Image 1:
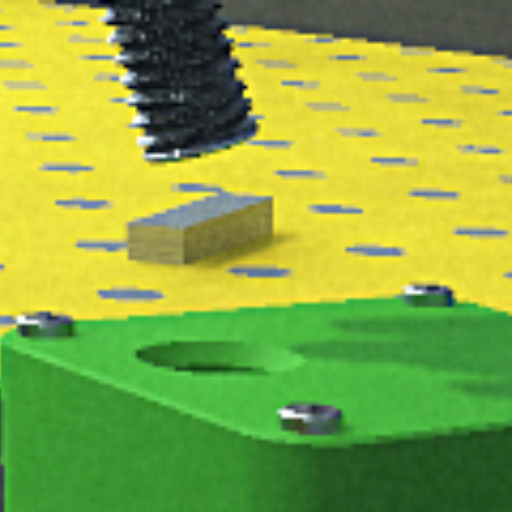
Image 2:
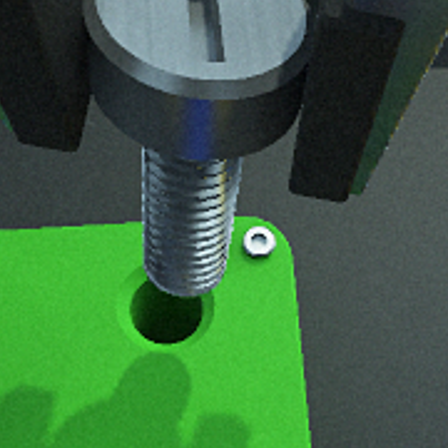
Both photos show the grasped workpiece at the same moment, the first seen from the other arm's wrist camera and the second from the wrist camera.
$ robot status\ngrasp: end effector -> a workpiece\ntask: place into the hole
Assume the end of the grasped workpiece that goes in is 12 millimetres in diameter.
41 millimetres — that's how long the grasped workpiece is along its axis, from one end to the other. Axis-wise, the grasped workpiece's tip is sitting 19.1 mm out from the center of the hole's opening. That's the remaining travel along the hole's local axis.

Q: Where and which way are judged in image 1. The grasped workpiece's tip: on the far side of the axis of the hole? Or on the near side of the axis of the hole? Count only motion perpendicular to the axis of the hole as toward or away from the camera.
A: Far side
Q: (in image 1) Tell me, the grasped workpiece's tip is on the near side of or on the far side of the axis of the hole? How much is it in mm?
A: Far side, 4.4 mm
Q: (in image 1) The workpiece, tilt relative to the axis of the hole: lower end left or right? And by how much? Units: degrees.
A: Right, 16 degrees
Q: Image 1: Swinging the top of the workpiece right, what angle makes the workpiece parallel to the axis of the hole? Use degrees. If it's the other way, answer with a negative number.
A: +16
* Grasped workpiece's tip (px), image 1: (202, 147)
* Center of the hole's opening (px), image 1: (220, 357)
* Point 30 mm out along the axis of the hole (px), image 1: (219, 33)
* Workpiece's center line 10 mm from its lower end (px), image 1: (171, 41)
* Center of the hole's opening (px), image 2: (165, 305)
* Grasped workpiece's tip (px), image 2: (184, 265)
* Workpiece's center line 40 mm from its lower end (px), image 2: (202, 18)
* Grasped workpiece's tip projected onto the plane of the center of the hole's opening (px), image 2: (193, 309)
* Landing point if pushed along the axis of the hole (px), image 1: (203, 347)
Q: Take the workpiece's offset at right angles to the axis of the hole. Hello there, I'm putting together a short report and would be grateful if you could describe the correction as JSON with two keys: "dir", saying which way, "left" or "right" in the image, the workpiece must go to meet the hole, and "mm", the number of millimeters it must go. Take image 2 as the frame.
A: {"dir": "left", "mm": 4.3}
